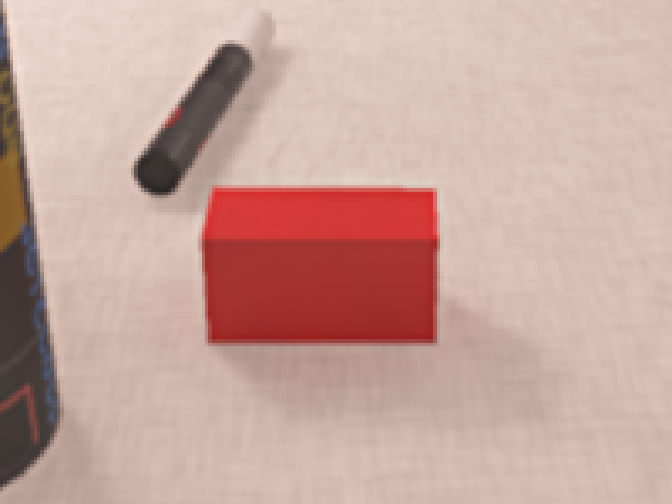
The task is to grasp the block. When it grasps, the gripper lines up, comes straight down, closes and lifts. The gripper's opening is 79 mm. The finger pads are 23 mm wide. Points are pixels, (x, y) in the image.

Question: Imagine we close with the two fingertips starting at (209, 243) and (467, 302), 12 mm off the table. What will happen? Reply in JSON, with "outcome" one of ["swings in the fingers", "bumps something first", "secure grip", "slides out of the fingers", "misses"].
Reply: {"outcome": "secure grip"}
